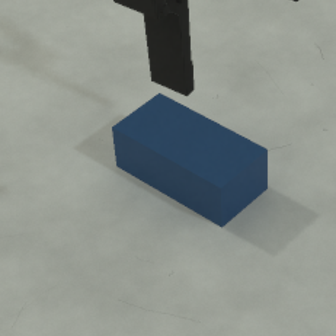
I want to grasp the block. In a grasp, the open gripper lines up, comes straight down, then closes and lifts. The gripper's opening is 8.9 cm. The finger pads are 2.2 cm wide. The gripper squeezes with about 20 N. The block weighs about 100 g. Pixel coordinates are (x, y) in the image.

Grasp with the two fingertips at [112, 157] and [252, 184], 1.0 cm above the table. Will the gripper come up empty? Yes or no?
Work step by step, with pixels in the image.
Way in: a finger hits the block at [257, 146].
Answer: Yes
